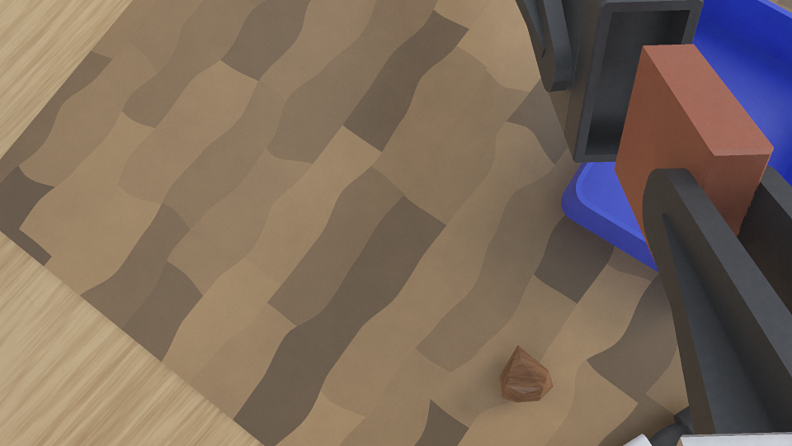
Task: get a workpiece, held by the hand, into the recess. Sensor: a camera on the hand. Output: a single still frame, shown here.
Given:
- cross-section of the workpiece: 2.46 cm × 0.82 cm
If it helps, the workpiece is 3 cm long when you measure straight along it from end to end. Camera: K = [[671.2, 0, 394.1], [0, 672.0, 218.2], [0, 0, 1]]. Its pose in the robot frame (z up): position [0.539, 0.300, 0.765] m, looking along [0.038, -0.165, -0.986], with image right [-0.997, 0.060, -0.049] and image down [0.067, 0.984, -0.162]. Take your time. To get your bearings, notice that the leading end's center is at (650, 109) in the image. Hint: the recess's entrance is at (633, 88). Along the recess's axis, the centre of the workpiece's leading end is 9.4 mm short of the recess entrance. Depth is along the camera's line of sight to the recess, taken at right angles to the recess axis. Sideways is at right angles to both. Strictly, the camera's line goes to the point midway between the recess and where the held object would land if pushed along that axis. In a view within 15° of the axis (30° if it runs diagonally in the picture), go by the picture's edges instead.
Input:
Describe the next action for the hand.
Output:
It's lined up and straight, so slide it straight in.
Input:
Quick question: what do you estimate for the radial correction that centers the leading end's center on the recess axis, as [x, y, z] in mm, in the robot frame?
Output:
[0.0, 0.8, -1.0]
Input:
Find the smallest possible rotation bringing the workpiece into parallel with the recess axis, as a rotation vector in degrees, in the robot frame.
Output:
[0, 0, 0]
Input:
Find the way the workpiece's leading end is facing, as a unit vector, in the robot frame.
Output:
[0.00, -0.77, -0.64]
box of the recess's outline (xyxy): [584, 9, 690, 155]
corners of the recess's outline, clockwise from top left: (612, 12), (690, 9), (651, 153), (584, 155)
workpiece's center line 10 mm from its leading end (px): (668, 142)
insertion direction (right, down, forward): [-0.02, -0.65, 0.76]
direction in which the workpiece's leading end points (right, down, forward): [-0.02, -0.65, 0.76]
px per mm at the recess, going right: 5.8
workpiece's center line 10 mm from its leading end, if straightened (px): (668, 142)
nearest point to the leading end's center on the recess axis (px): (648, 115)
